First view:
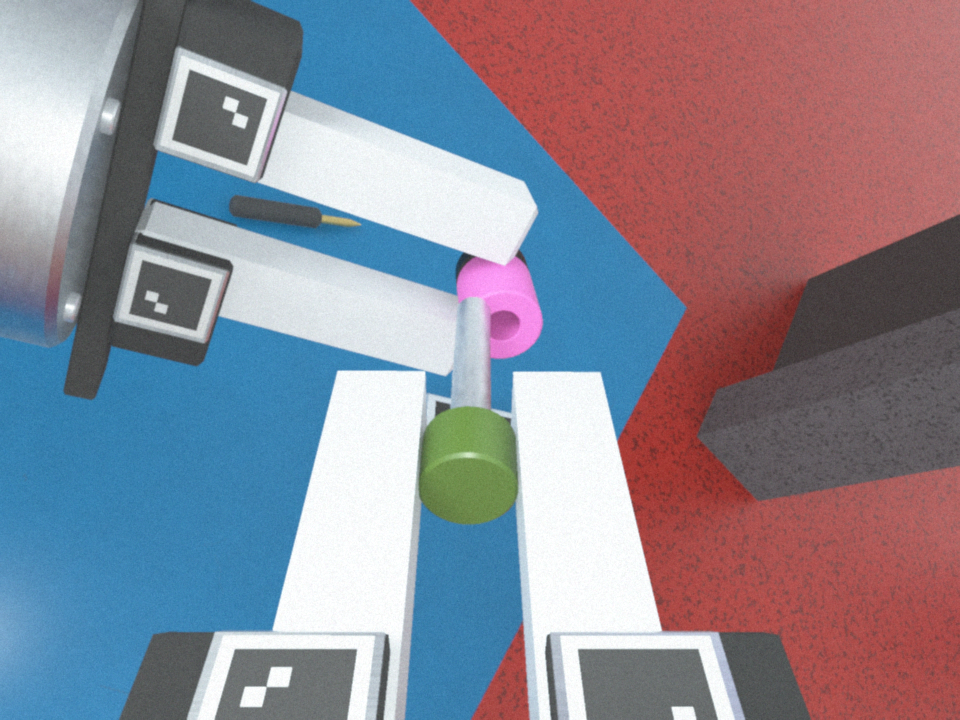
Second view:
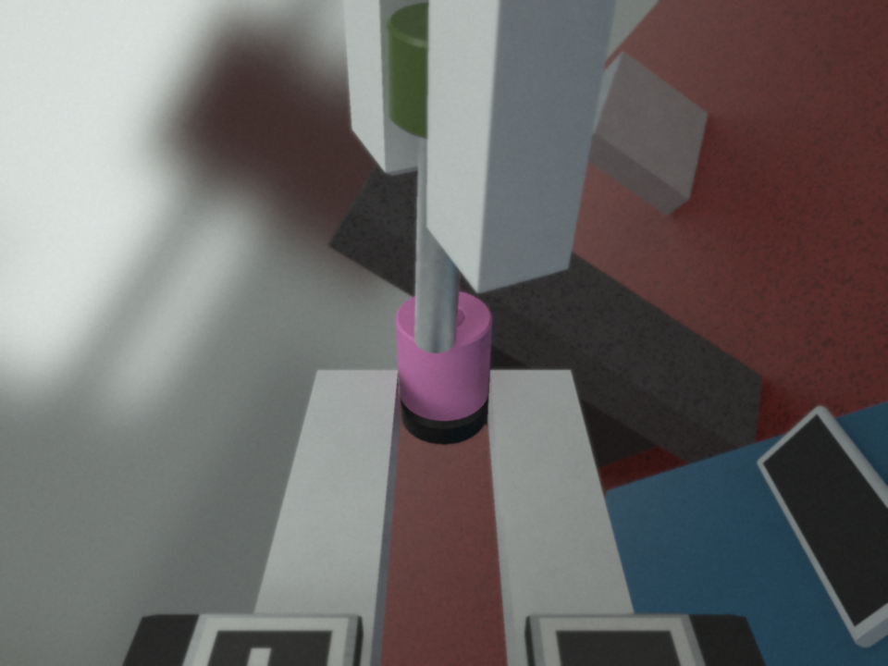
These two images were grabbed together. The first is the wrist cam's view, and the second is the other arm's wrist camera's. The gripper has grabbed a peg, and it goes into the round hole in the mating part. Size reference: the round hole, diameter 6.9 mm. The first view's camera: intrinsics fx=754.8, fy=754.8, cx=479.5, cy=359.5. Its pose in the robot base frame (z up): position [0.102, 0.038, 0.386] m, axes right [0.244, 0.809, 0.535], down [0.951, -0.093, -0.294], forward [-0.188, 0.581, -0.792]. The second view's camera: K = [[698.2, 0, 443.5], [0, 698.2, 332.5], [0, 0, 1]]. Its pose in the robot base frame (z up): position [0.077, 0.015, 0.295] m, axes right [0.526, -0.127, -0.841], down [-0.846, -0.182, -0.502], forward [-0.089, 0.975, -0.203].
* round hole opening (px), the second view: [443, 315]
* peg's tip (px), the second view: [435, 338]
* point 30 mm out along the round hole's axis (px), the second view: [443, 139]
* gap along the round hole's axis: 0.7 mm
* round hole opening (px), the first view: [502, 326]
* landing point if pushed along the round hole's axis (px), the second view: [435, 342]
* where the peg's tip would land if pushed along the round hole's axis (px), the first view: [473, 309]
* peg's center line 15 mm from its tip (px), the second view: [438, 261]
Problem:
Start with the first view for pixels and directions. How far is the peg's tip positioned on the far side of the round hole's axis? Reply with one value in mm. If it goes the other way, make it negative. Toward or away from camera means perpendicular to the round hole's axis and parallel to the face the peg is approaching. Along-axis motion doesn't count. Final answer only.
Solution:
-5.0
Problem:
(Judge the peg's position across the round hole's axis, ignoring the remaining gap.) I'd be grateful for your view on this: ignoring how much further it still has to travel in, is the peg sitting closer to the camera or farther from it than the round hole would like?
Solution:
closer
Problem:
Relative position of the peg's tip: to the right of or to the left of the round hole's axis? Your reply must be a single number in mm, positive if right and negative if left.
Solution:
-4.9
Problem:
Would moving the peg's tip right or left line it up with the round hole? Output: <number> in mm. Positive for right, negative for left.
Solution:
4.9
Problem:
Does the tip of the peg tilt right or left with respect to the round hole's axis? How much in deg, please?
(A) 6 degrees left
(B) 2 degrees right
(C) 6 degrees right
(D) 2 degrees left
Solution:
C
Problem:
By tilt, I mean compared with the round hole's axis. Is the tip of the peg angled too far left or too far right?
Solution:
Too far right
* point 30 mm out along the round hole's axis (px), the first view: [523, 426]
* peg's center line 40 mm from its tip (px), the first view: [469, 455]
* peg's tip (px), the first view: [473, 311]
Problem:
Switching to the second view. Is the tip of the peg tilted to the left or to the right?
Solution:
The tip is tilted to the left.
